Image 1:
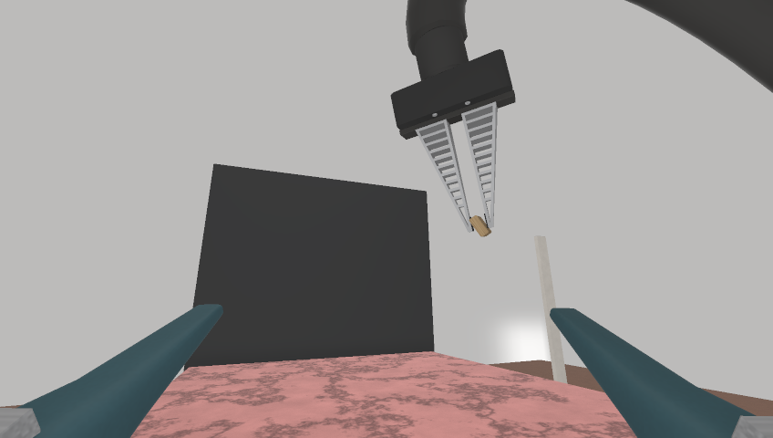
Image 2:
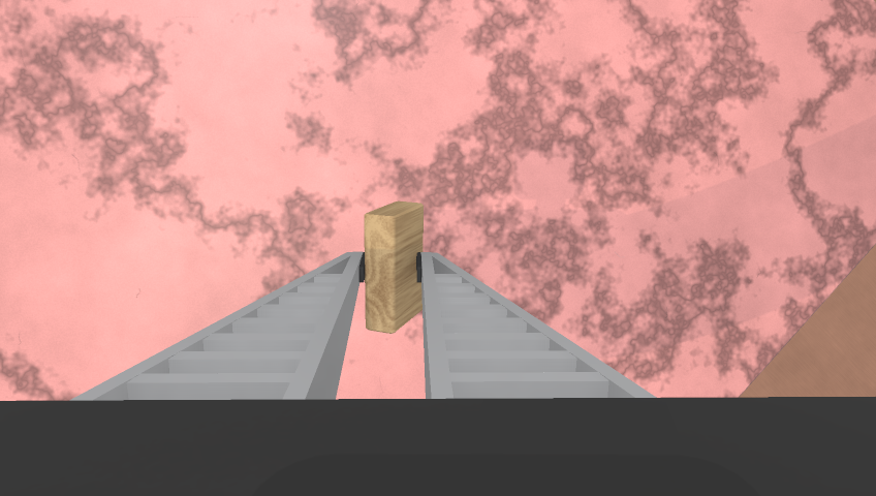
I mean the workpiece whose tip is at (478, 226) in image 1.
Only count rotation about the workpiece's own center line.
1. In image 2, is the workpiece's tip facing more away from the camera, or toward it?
away
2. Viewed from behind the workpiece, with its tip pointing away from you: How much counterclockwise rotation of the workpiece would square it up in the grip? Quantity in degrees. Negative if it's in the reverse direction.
+23
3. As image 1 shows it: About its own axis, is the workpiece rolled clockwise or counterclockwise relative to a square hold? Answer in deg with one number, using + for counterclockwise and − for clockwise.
+23
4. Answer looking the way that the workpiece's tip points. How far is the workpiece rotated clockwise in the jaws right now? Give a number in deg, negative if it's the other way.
+23
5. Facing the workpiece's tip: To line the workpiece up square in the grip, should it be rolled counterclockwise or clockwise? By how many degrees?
23° clockwise
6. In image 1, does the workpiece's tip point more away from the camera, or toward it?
toward
